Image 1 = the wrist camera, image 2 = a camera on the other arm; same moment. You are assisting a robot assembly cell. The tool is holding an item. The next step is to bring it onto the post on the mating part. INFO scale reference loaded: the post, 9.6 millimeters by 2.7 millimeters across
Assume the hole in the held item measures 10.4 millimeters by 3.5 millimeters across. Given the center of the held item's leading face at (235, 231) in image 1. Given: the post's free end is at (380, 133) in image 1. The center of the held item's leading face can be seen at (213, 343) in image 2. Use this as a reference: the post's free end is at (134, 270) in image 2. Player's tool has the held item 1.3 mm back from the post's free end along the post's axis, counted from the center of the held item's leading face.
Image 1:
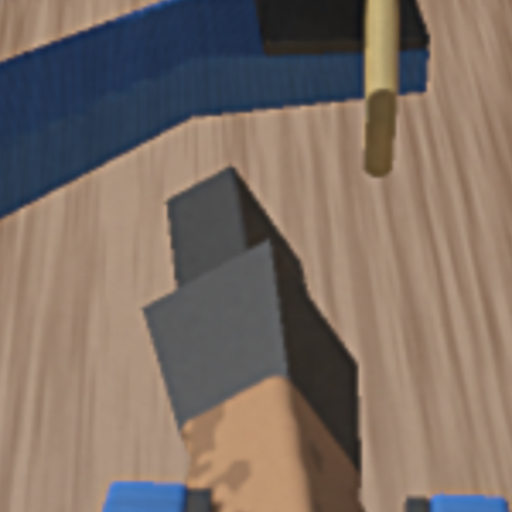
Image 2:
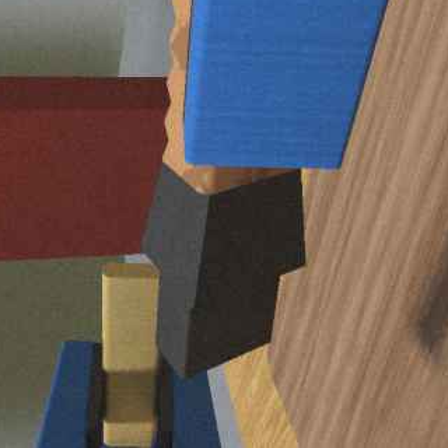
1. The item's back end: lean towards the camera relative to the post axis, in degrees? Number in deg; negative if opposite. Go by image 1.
0
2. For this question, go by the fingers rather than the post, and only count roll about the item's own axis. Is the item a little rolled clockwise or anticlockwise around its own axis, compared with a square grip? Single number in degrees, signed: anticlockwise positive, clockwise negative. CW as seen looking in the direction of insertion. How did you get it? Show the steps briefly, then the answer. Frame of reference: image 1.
Across its leading end, its midline runs from (201, 249) to (268, 213)
Square in the fingers, that would run from (196, 234) to (273, 228)
So it's rolled about 30° anticlockwise
=> 30
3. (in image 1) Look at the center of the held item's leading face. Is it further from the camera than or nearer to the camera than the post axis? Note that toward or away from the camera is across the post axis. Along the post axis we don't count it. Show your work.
Image 1: leading end at (235, 231), post at (380, 133)
Image 2: leading end at (213, 343), post at (134, 270)
Let g be the gap along the axis, d the offset away from image 1's camera, and s the offset to the right in image 1
s ≈ -12.5 mm
In image 1 it looks 8.9 mm out along the axis: 0.57 g + 0.82 d + 0.06 s = 8.9
In image 2 it looks 10.5 mm across the axis (right is positive): 1.0 d + 0.02 s = 10.5
Solving: g = 1.5 mm, d = 10.8 mm
=> further
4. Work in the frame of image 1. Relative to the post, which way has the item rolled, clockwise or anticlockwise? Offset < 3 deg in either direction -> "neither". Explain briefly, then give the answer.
Across its leading end, its midline runs from (201, 249) to (268, 213)
Matched to the post, that would run from (196, 234) to (273, 228)
So it's rolled about 30° anticlockwise
=> anticlockwise
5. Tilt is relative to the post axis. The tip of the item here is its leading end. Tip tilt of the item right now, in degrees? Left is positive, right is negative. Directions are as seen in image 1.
+11°
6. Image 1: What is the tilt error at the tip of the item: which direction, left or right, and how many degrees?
Left, 11°
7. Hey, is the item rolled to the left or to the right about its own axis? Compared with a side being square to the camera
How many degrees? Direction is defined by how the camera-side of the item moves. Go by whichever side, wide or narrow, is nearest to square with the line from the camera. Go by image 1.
left, 21 deg
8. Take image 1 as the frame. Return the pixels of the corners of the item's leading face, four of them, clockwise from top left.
(163, 199), (232, 162), (303, 263), (237, 298)
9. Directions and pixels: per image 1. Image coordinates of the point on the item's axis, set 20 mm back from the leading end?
(261, 390)
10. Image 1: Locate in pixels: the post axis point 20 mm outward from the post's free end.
(379, 280)
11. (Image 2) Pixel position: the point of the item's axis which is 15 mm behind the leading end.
(223, 248)
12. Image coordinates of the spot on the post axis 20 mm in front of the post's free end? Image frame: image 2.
(137, 167)
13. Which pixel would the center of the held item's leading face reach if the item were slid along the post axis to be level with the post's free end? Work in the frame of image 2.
(212, 350)
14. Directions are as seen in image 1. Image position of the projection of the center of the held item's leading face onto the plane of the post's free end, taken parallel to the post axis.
(236, 222)
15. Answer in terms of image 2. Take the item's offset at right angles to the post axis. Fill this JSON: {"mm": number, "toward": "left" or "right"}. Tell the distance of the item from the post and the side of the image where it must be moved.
{"mm": 11.5, "toward": "left"}
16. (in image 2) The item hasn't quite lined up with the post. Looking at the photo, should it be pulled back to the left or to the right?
It should be pulled back to the left.
